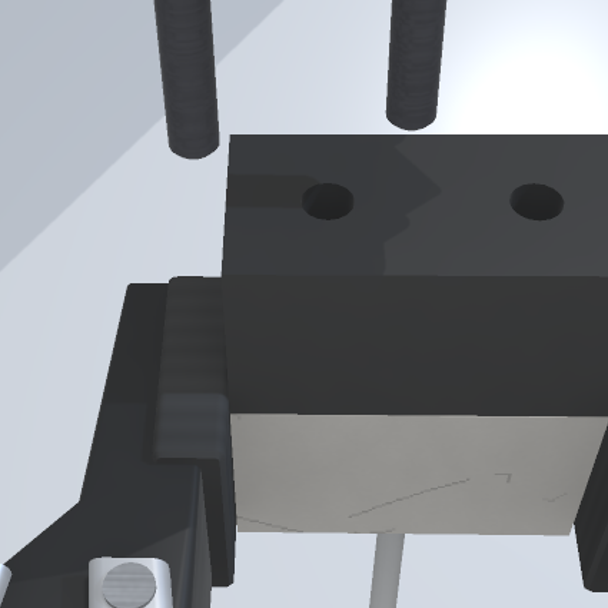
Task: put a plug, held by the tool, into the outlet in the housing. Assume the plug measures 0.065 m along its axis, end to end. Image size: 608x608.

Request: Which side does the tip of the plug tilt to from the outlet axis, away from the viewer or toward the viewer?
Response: toward
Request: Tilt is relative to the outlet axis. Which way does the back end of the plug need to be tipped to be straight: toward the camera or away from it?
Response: The back end needs to be tipped toward the camera.
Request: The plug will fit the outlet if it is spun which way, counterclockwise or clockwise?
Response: clockwise
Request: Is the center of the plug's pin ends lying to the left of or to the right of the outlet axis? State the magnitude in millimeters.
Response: 11.7 mm left
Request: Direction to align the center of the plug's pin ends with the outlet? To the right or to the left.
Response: right
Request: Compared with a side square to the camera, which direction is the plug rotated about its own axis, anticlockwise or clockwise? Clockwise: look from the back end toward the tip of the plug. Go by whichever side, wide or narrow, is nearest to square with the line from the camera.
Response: anticlockwise
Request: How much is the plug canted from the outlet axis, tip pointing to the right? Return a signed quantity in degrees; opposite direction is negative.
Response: 1
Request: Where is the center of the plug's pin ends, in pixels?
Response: [303, 133]
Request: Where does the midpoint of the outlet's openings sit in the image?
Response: [431, 201]
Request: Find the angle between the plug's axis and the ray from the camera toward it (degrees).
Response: 55
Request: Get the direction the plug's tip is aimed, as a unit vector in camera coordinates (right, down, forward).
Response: [0.03, 0.67, 0.74]
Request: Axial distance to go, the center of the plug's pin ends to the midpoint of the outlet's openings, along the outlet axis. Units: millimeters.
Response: 8.0 mm
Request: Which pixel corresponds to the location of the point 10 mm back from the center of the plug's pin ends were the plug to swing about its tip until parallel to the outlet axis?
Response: [304, 34]
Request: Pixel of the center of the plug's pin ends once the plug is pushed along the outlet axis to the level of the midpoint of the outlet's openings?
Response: [302, 202]
